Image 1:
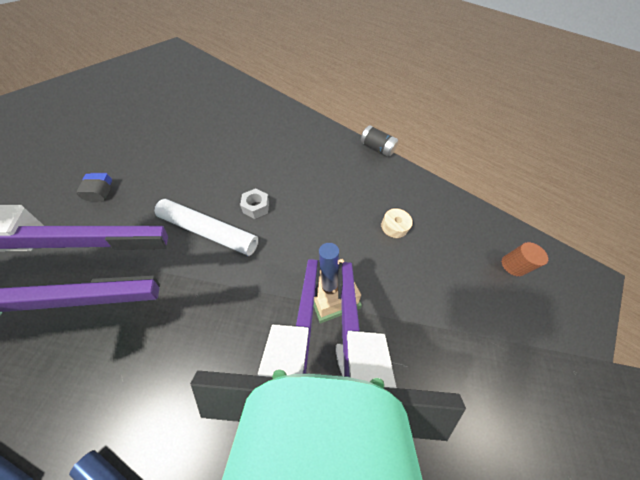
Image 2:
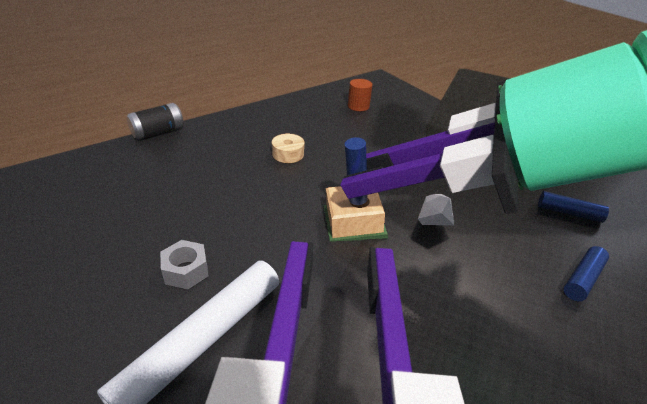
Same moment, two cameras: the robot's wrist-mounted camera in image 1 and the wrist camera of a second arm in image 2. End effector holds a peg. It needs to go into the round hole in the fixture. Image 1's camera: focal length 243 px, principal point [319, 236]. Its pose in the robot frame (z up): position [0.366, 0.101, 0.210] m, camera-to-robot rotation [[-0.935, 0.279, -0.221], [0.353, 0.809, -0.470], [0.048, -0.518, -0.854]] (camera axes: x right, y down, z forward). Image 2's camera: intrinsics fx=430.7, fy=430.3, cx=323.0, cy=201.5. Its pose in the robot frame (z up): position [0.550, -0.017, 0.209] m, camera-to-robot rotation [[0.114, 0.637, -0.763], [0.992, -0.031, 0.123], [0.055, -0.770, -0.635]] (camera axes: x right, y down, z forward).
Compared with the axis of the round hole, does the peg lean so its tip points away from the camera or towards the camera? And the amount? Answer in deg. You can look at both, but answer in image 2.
2° away
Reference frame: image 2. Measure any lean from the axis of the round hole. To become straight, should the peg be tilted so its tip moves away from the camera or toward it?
It should be tilted so its tip moves toward the camera.
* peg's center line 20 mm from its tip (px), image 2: [357, 175]
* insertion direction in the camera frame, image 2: [0.04, 0.76, 0.64]
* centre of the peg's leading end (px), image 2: [358, 198]
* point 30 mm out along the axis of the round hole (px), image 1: [332, 268]
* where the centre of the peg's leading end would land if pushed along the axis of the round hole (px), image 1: [329, 285]
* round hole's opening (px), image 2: [359, 201]
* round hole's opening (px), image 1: [330, 286]
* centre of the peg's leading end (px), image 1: [329, 283]
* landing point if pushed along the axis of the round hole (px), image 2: [358, 202]
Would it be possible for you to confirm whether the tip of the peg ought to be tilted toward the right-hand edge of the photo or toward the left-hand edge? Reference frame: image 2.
It ought to be tilted toward the left-hand edge.
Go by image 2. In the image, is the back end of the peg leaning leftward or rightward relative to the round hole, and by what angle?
Leftward, 3°
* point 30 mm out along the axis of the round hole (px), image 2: [360, 165]
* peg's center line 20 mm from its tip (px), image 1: [329, 270]
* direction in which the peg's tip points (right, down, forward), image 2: [0.09, 0.74, 0.67]
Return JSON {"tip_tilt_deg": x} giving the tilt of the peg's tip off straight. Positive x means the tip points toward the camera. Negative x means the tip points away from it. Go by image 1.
{"tip_tilt_deg": 2}
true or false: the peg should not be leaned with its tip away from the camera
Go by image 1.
false
